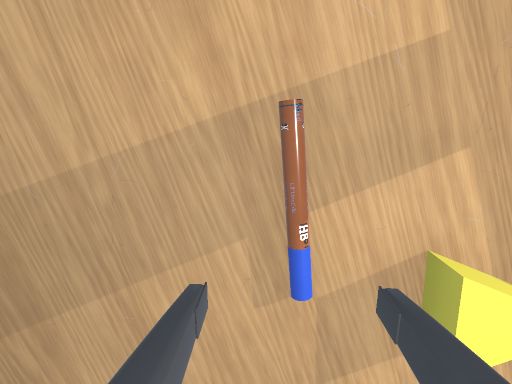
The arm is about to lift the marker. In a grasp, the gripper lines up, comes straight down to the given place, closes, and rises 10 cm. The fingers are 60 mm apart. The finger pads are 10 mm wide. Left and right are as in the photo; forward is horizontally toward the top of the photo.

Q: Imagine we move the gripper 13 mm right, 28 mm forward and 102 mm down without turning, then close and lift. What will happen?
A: It's held firmly, and lifts cleanly.
